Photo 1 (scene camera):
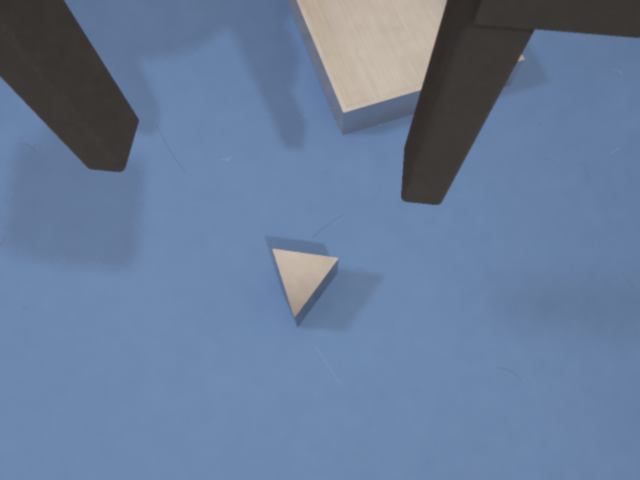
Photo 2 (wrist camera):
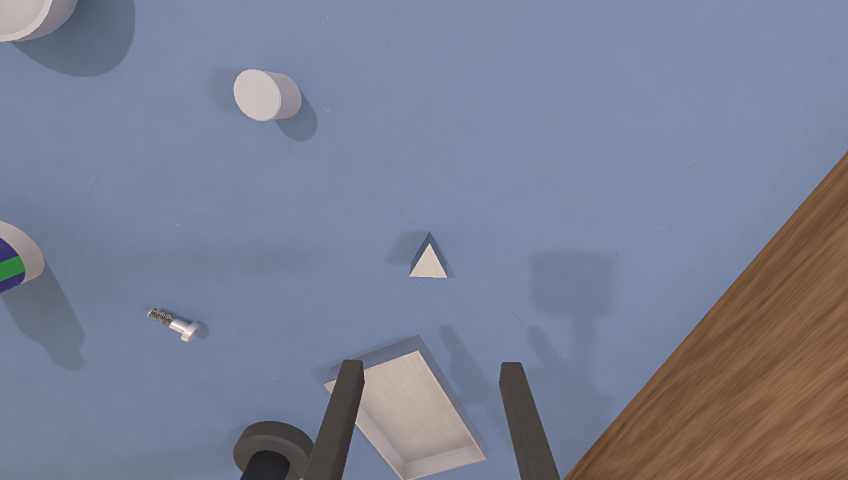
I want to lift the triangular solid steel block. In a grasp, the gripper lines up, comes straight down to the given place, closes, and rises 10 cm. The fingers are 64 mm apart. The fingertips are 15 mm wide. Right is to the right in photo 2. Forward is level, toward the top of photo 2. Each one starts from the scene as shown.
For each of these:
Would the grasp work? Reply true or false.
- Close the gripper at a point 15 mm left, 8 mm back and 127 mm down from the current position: true
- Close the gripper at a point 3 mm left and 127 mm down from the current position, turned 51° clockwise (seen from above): true
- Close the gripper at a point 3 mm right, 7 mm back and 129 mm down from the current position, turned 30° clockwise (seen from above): true
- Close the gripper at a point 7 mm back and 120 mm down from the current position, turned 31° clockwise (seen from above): true
